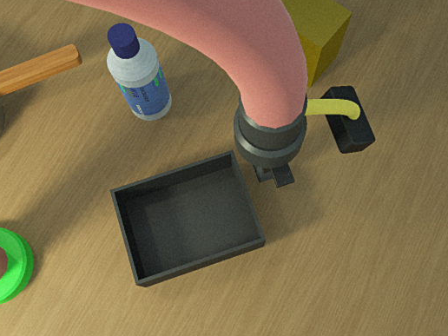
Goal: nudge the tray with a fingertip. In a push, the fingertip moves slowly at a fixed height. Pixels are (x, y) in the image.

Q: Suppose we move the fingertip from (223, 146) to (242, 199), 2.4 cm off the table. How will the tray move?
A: It slides, and turns clockwise by about 30° (seen from above).
